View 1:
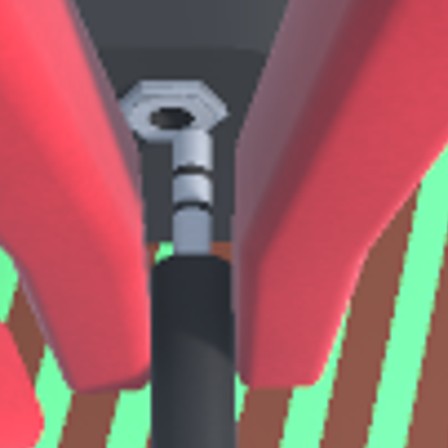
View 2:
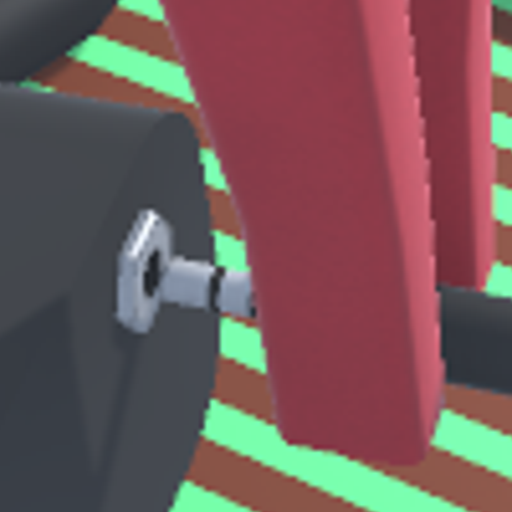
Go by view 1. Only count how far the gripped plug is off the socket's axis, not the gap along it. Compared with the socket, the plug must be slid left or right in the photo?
Left

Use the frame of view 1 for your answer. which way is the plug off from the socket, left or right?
right

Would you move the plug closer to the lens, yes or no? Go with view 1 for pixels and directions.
Yes

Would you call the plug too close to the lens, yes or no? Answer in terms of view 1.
No
